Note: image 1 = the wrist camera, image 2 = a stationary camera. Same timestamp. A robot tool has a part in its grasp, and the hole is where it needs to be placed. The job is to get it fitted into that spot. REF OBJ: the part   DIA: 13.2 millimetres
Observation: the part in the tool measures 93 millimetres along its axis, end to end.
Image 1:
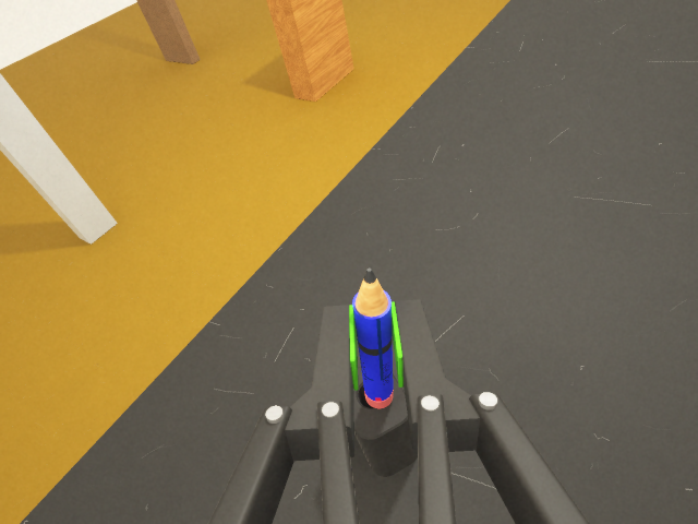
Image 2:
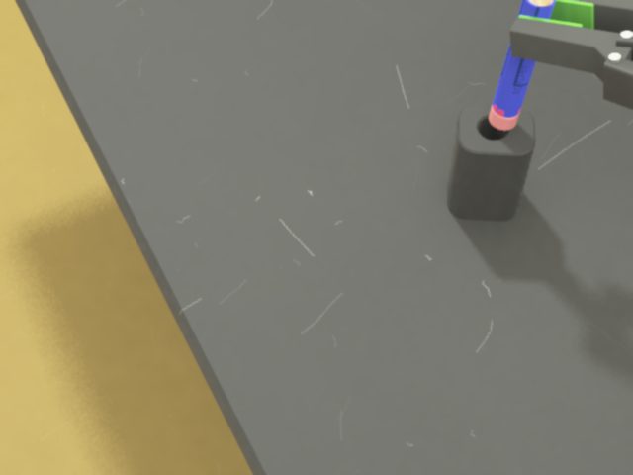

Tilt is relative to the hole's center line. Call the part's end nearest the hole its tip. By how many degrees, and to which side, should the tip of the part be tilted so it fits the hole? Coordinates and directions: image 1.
5° to the right

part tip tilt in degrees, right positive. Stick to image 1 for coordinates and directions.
-5

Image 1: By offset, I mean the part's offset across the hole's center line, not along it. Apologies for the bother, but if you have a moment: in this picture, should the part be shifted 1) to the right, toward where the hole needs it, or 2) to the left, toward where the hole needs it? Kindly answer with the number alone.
2

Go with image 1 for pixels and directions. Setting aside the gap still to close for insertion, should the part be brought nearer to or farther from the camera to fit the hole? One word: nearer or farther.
farther

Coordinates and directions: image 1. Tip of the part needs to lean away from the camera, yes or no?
No
